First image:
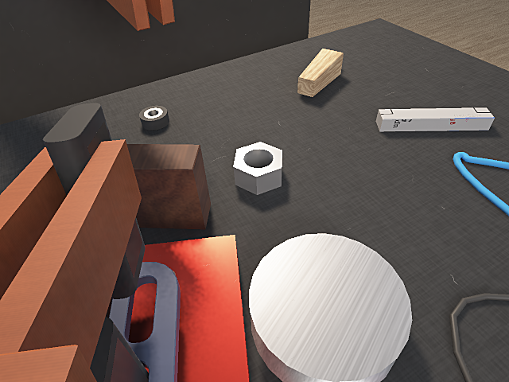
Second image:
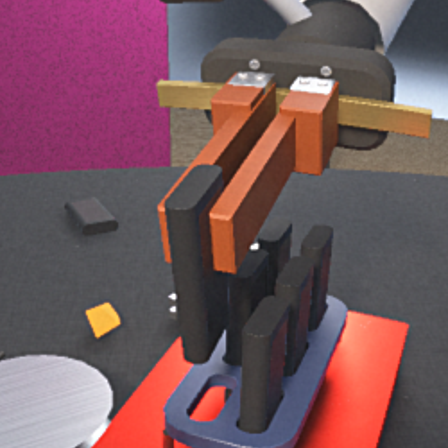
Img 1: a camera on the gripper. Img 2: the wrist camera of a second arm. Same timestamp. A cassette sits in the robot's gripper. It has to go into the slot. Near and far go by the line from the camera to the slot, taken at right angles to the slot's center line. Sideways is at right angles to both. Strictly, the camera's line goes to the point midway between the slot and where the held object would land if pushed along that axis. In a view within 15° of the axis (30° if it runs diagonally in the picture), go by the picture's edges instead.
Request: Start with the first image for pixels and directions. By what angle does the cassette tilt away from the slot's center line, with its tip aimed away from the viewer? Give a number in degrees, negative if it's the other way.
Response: -10
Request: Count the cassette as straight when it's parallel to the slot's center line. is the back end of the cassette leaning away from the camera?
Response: yes
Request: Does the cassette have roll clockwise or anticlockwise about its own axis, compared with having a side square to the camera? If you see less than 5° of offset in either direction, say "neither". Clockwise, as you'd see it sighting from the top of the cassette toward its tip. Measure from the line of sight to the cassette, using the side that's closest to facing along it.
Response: Clockwise
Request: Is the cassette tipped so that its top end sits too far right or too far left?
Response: right
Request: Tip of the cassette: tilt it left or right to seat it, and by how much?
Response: Right by 5°
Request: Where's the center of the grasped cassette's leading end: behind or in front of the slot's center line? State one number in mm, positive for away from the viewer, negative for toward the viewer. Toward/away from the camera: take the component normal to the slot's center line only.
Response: 0.6
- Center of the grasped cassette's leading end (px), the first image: (128, 269)
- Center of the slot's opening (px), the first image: (141, 307)
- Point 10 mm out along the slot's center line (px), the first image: (135, 296)
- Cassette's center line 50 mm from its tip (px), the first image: (90, 164)
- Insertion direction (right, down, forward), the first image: [0.04, 0.71, 0.70]
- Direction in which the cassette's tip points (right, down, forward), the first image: [0.06, 0.83, 0.55]
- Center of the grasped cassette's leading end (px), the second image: (207, 337)
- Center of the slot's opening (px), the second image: (212, 396)
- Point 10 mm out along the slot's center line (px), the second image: (213, 376)
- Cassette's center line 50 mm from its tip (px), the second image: (197, 226)
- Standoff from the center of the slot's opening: 28.6 mm
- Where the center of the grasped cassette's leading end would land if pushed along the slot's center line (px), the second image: (206, 397)
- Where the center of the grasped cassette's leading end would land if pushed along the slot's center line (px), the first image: (145, 303)
